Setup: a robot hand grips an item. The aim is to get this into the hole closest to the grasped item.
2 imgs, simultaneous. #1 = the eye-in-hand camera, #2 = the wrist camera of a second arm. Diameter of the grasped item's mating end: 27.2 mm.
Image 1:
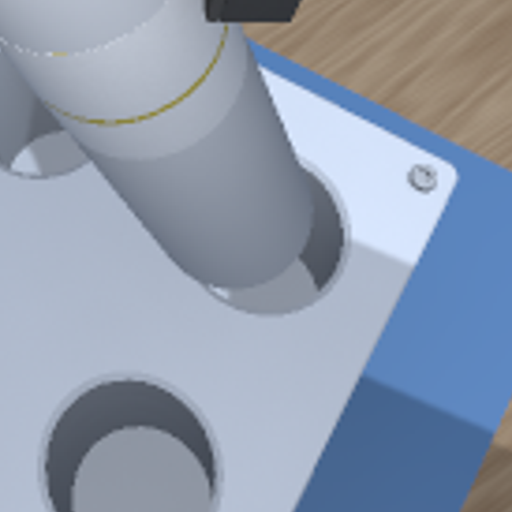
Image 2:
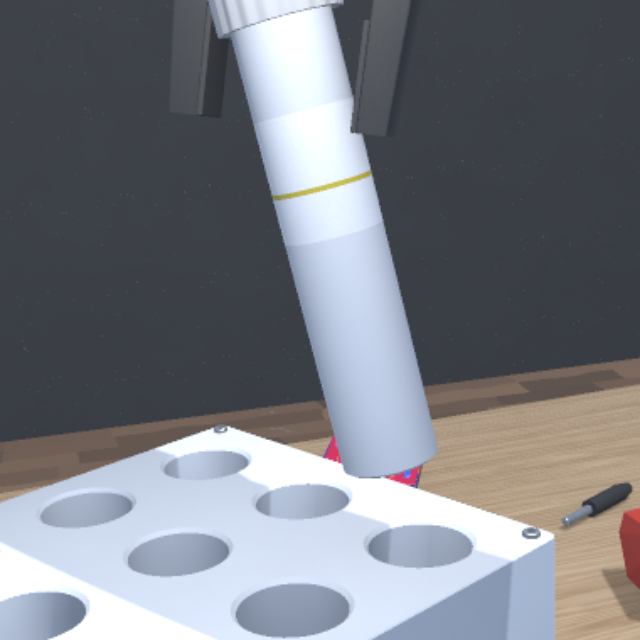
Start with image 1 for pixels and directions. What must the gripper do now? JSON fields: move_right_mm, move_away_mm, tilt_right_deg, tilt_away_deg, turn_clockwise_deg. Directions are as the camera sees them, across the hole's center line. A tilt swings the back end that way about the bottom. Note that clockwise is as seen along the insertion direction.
{"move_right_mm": 5.4, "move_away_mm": 5.5, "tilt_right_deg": 11, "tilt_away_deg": 1, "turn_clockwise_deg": 0}
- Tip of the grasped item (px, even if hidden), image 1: [232, 210]
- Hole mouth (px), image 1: [262, 227]
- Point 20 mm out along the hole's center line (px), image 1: [266, 196]
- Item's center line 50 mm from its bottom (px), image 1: [169, 105]
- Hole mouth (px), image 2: [419, 542]
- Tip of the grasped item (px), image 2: [391, 461]
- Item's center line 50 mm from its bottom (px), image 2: [348, 291]
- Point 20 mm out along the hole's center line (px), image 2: [417, 477]
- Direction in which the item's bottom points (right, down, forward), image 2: [0.26, 0.95, 0.19]
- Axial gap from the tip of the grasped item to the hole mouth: 26.4 mm
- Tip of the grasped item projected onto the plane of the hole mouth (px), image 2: [395, 547]
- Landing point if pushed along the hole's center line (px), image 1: [229, 251]
